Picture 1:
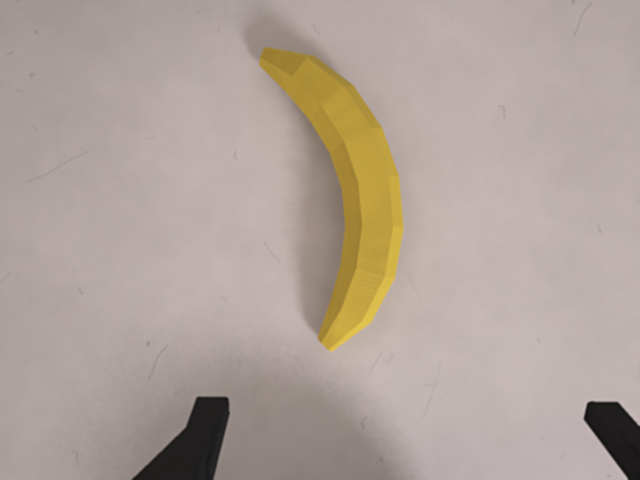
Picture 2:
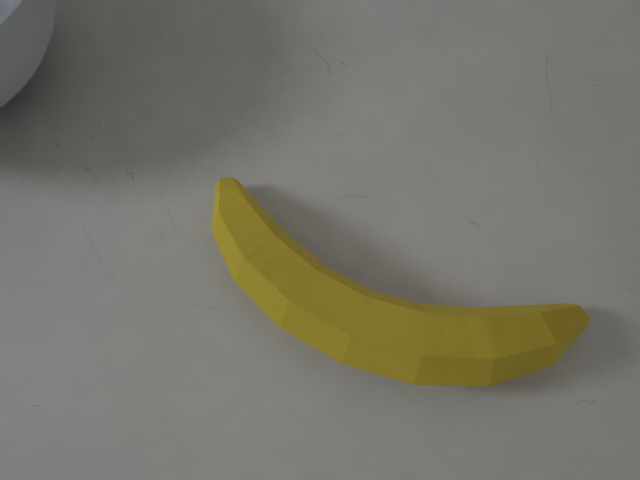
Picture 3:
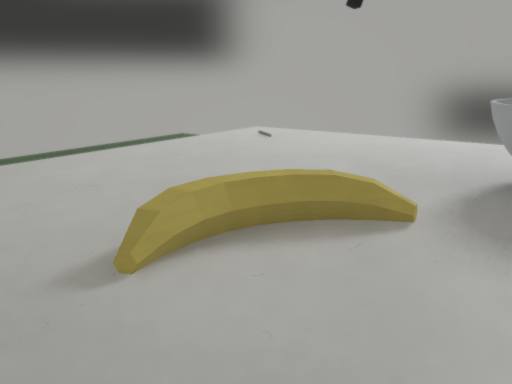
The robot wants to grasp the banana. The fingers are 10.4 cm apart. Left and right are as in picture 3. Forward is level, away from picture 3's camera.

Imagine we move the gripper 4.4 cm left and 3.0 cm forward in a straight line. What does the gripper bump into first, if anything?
Nothing
